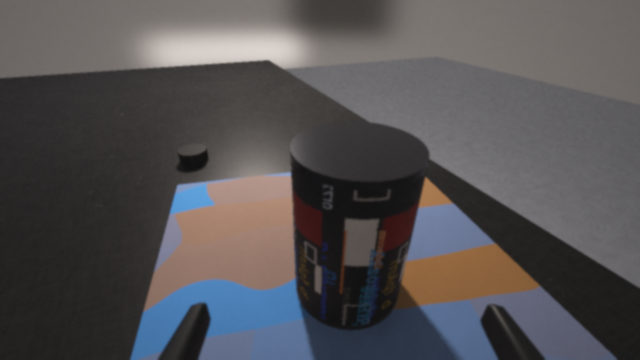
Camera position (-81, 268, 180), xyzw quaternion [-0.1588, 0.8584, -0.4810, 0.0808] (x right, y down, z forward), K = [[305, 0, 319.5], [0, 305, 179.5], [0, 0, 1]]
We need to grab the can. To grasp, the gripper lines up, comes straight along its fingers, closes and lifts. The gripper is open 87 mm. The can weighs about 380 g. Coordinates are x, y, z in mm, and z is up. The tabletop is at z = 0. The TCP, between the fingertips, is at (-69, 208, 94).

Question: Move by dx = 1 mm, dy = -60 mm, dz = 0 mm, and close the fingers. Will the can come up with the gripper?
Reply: No.

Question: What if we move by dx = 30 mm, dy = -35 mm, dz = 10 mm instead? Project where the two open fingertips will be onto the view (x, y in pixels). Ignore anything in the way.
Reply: (199, 204) and (405, 206)

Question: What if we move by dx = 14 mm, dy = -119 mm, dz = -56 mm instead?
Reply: (310, 218) and (427, 219)

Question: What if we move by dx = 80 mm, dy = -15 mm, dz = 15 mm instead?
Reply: (62, 194) and (277, 196)

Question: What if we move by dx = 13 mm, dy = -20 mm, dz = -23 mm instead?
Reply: (222, 296) and (429, 297)

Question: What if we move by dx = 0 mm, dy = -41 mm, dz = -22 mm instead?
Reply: (274, 268) and (462, 269)

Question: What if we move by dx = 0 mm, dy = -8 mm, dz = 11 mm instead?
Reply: (218, 269) and (491, 271)

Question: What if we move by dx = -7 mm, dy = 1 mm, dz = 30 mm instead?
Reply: (207, 249) and (546, 252)

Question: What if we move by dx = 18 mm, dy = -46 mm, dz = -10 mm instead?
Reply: (243, 232) and (428, 233)
